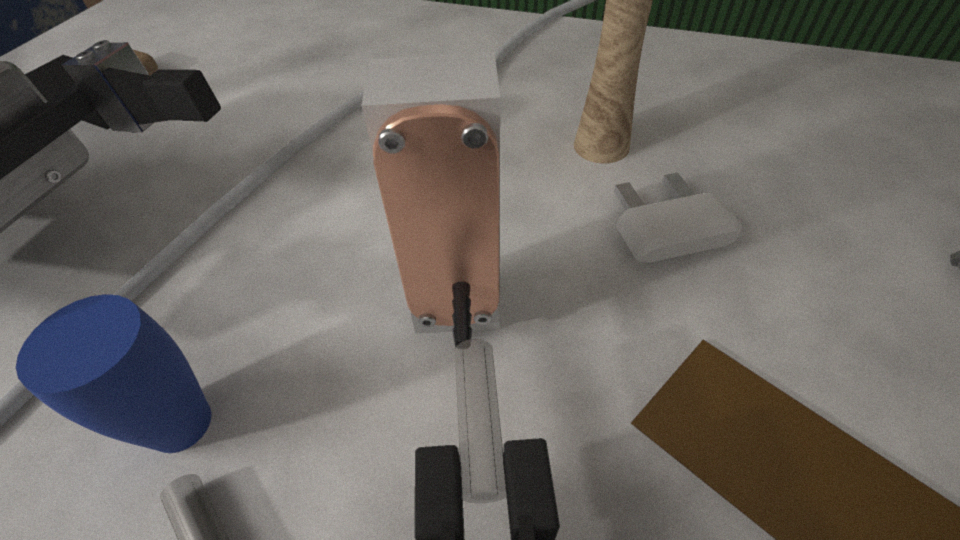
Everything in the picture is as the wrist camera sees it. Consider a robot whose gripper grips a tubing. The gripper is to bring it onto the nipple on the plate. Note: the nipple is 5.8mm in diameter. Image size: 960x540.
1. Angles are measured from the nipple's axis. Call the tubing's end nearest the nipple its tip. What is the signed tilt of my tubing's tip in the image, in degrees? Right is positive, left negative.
-1.5°
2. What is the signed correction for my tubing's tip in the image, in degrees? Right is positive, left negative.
1.5°
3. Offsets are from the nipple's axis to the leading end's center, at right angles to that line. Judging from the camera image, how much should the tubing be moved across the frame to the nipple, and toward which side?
2.9 mm toward the left
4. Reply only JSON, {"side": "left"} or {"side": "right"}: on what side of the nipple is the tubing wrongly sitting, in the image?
{"side": "right"}
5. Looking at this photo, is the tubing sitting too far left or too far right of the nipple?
It's sitting too far right.
